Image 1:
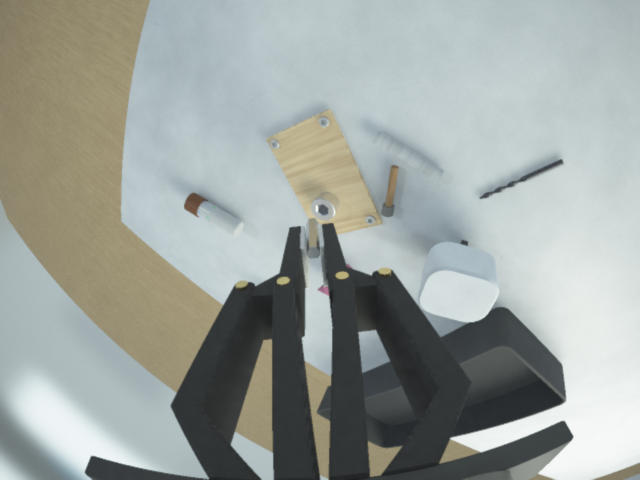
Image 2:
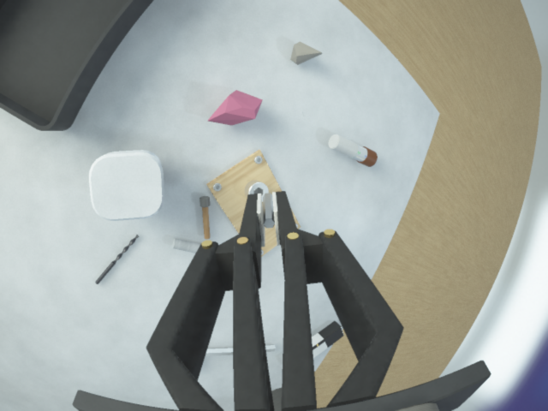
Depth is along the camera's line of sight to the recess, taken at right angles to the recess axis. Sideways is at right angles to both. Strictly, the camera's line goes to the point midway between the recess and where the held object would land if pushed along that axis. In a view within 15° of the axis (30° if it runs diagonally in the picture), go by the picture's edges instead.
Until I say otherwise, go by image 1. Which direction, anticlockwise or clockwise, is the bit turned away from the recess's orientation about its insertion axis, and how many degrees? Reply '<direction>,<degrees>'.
clockwise,21
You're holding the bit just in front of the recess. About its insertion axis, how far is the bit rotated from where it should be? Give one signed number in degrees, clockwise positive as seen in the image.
+21°
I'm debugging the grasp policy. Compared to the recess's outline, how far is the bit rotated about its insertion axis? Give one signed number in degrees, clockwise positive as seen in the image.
21°
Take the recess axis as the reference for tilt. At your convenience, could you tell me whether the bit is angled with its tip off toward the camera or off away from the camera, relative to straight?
Away
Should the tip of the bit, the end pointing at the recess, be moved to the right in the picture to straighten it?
Yes
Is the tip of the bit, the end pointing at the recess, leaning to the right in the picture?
No
